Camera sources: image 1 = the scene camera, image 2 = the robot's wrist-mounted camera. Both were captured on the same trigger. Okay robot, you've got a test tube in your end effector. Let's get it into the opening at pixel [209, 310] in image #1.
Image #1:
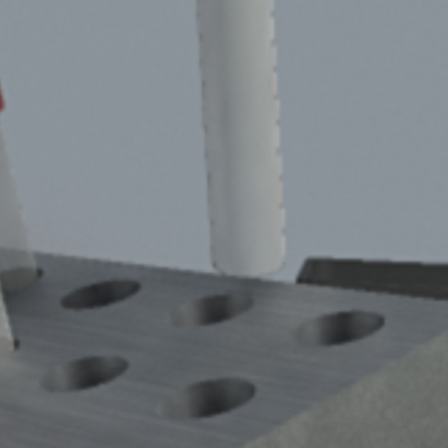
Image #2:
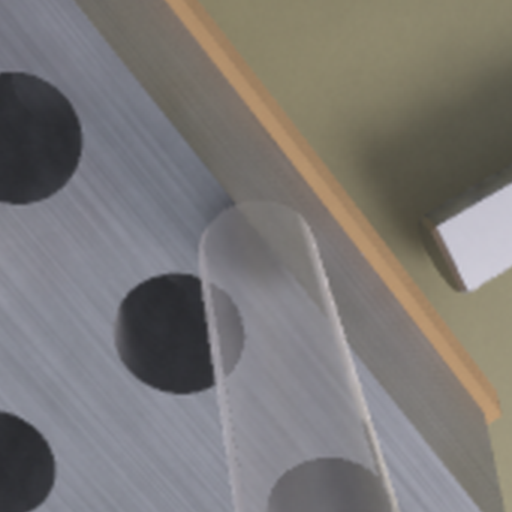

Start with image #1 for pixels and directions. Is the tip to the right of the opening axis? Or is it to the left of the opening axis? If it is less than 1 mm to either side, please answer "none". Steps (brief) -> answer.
Tip at [248, 266], opening at [209, 310]
Gap along the axis ≈ 3.3 mm
Pushed straight in, it lands at [252, 279]
Its miss has a component of 48.2 px right
Scale that way ≈ 4.49 px/mm
Offset = 48.2 / 4.49 = 10.7 mm
Answer: right
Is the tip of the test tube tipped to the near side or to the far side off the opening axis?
far side
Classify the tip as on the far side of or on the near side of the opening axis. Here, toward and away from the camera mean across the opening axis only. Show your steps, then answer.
Image #1: tip at [248, 266], opening at [209, 310]
Image #2: tip at [255, 250], opening at [178, 334]
Let g be the gap along the axis, d the offset away from image #1's camera, and s the offset to the right in image #1
s ≈ 10.7 mm
In image #1 it looks 7.8 mm out along the axis: 0.95 g + 0.31 d = 7.8
In image #2 it looks -14.2 mm out along the axis: 0.42 g - 0.89 d - 0.17 s = -14.2
Solving: g = 3.2 mm, d = 15.4 mm
Answer: far side
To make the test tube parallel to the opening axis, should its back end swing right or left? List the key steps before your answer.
Tip at [248, 266]
50 mm back along its center line: [237, 53]
If it were straight, that would be at [200, 54]
The difference has a component of 35.8 px right
At about 4.53 px/mm, that's 35.8 / 4.53 = 7.9 mm
Its back end leans asin(7.9 / 50) = 9° that way, so its tip points left
Answer: left
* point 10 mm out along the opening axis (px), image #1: [199, 267]
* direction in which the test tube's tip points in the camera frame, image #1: [0.09, 0.97, 0.22]
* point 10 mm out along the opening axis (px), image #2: [171, 363]
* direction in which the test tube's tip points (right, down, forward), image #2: [-0.17, -0.53, 0.83]
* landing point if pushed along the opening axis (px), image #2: [257, 242]
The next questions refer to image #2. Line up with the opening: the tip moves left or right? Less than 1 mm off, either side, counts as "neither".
left
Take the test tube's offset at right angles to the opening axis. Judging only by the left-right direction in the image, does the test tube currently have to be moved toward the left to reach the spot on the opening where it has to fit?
Yes
